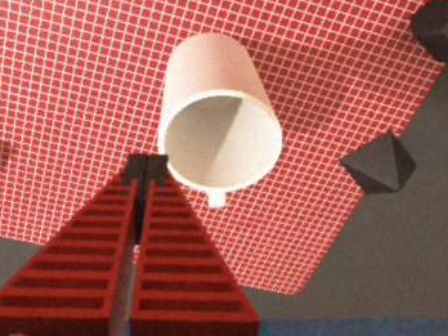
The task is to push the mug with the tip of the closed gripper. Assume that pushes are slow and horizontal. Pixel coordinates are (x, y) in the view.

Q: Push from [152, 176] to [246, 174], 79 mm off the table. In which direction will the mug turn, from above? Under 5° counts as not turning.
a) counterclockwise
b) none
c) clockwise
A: a

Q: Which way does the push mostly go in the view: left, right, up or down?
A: right
